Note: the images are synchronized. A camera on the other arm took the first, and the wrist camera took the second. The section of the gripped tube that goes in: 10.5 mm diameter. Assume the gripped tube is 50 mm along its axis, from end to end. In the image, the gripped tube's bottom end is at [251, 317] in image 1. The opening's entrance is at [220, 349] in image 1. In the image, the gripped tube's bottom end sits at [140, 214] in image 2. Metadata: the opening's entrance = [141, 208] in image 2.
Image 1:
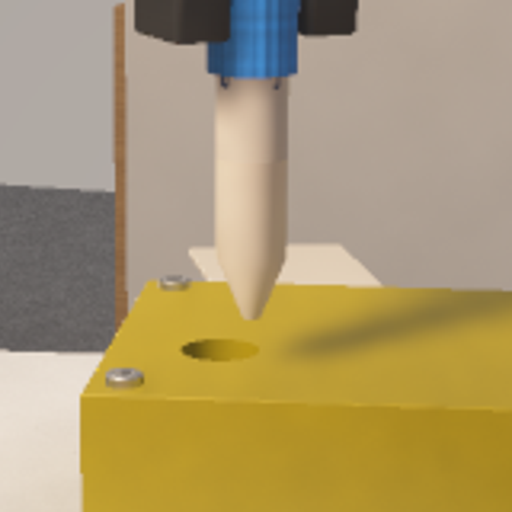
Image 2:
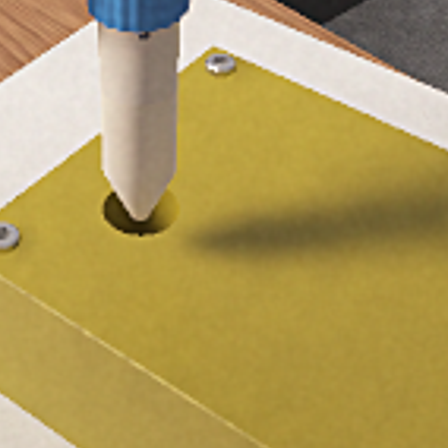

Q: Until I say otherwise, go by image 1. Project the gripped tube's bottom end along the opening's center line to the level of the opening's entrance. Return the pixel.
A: [251, 363]
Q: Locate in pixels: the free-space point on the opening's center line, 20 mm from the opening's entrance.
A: [220, 223]
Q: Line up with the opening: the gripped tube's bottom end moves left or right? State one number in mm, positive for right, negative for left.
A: -5
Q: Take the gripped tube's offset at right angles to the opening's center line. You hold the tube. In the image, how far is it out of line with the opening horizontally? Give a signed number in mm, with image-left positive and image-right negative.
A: -5 mm
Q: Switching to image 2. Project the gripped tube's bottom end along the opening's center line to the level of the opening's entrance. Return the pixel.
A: [140, 248]
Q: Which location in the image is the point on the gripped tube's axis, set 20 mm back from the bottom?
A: [139, 107]
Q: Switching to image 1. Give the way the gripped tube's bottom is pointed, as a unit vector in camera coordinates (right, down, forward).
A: [-0.01, 0.97, 0.25]
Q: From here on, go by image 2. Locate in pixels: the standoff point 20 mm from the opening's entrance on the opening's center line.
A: [141, 108]
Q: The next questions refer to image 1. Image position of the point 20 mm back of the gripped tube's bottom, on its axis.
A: [252, 186]
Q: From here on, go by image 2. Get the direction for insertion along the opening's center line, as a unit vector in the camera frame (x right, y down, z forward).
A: [0.00, 0.78, 0.63]
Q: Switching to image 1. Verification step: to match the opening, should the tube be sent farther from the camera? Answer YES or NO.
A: YES
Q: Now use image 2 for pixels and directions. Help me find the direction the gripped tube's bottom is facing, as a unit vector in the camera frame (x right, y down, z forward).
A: [0.01, 0.78, 0.63]
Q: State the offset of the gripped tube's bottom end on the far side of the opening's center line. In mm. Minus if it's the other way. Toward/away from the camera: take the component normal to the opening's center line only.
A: -9
